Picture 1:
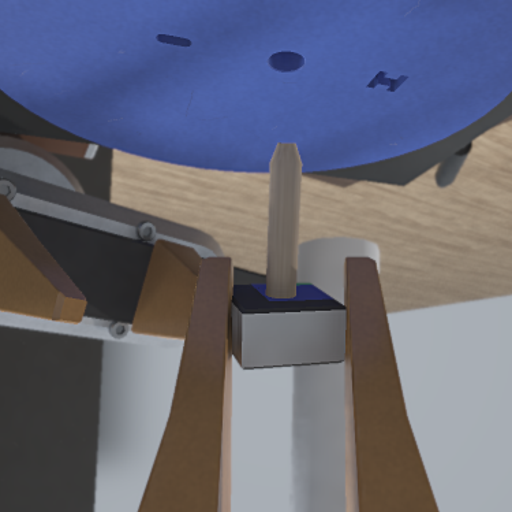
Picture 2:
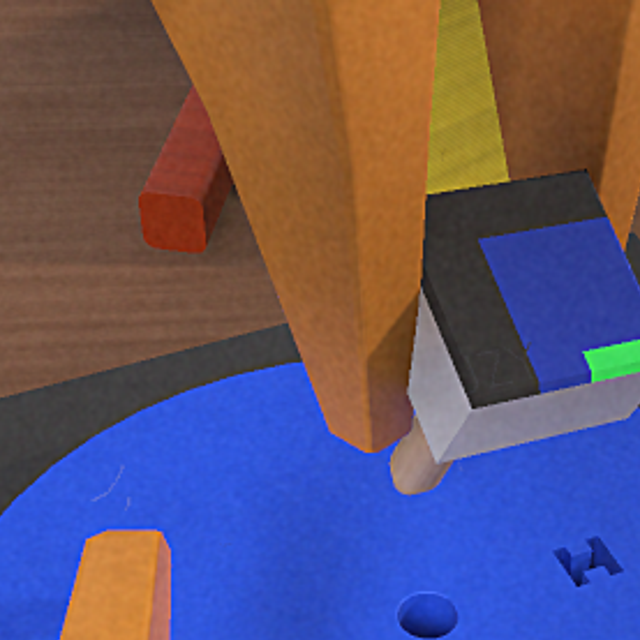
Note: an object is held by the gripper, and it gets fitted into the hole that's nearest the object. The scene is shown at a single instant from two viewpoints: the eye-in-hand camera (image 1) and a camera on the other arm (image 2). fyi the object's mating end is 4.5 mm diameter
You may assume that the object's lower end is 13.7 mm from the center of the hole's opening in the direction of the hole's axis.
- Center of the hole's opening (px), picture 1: (286, 62)
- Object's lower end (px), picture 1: (286, 143)
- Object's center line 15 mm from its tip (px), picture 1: (282, 251)
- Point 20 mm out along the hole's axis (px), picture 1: (284, 195)
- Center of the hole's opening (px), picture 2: (427, 614)
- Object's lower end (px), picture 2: (407, 481)
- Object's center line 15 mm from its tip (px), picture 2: (463, 392)
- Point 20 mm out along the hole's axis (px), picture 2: (435, 446)
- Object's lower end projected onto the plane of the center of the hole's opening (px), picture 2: (404, 592)
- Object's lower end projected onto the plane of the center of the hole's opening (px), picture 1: (288, 49)
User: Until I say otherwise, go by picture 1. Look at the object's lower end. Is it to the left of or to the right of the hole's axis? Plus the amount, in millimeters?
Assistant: Right, 0.2 mm
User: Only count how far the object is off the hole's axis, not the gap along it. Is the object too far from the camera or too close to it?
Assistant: Too close to the camera, by 3.3 mm.
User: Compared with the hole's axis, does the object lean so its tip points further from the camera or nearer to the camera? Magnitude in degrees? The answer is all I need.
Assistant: Nearer, 24°
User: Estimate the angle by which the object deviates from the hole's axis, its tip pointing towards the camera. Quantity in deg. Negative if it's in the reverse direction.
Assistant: +24
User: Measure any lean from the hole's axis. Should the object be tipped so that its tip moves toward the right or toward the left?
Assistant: Its tip should move toward the left.
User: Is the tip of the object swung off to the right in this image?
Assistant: Yes.
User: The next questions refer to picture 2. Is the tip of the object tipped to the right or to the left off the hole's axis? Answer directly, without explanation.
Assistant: Left
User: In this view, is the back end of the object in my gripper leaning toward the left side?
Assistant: No
